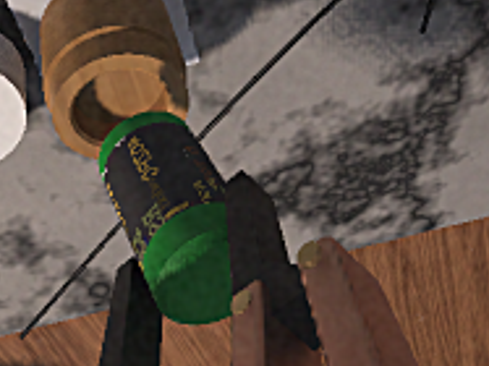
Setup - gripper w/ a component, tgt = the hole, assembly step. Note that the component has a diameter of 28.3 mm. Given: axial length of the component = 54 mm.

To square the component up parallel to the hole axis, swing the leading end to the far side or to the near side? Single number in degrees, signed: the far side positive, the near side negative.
-6
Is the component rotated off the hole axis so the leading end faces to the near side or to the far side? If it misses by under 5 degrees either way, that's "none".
Far side
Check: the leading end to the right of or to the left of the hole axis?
Right
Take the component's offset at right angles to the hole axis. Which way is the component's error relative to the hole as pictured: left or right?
Right
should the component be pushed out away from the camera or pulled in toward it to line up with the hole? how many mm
pushed out away from the camera, 4 mm
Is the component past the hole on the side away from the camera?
No
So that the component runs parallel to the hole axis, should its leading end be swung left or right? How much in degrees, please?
Right, 10 degrees
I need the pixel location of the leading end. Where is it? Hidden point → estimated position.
(144, 149)
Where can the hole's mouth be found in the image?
(122, 110)
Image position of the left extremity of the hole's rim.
(74, 120)
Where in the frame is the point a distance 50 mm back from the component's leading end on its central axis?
(210, 270)
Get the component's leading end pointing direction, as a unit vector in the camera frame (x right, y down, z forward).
[-0.36, -0.42, 0.83]
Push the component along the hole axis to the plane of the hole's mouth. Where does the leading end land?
(132, 96)
